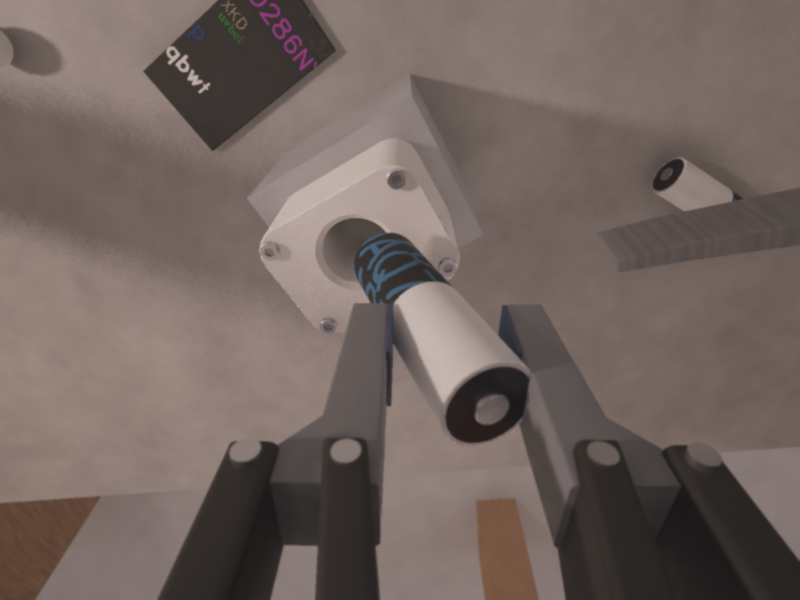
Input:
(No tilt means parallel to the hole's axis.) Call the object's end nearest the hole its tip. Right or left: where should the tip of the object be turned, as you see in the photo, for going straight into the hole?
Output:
right
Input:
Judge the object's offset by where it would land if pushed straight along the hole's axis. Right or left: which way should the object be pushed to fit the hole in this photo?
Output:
It should be pushed to the left.
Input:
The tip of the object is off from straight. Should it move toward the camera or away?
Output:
toward
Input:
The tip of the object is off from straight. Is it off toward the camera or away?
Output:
away
